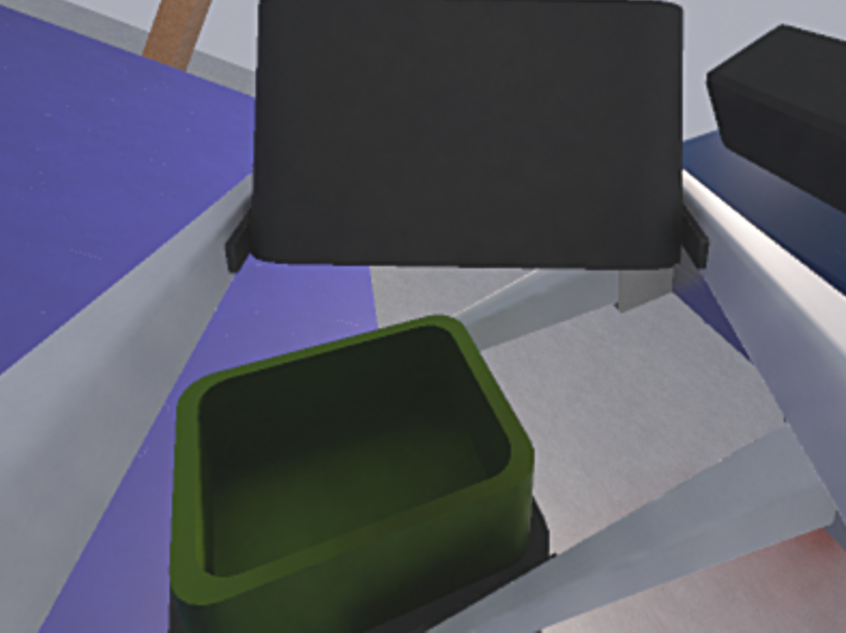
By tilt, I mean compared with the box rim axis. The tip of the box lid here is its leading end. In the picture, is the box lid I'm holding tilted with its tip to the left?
Yes

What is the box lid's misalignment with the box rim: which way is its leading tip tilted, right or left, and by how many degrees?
Left, 4 degrees

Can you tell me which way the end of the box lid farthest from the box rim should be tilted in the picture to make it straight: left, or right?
Left

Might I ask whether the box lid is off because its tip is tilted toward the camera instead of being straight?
Yes

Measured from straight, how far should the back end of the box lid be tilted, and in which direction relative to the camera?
24°, toward the camera

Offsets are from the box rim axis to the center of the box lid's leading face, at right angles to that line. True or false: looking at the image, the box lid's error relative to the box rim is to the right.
True

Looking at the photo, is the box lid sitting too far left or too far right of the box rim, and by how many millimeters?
Too far right, 20.2 mm

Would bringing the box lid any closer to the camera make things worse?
No
